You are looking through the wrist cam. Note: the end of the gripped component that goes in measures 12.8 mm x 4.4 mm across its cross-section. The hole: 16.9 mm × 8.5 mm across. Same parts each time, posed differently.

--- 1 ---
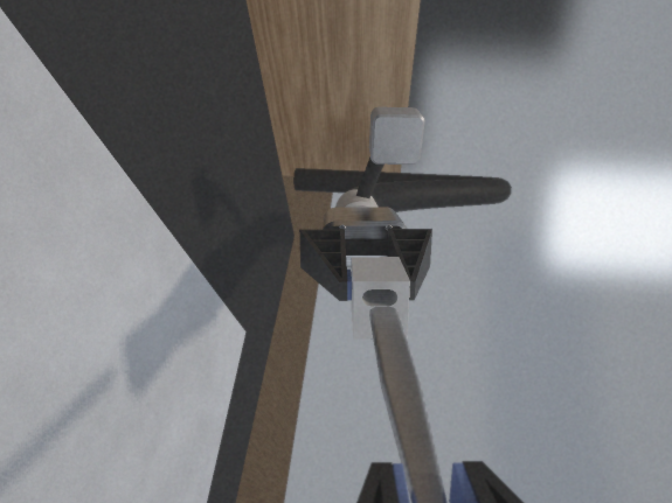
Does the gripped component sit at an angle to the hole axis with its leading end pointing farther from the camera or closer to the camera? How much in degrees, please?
0.0 degrees
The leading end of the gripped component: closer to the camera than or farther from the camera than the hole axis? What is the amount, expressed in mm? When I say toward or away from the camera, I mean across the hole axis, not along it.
0 mm
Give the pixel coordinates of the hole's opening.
[380, 297]

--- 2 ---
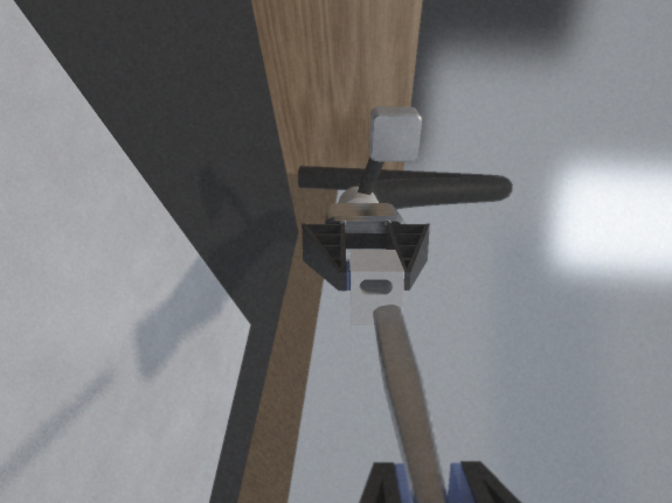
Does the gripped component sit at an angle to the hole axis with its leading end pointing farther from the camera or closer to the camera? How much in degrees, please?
0.0 degrees
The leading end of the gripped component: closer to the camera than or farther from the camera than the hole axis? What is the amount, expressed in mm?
Farther, 1 mm
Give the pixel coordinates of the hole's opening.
[376, 287]
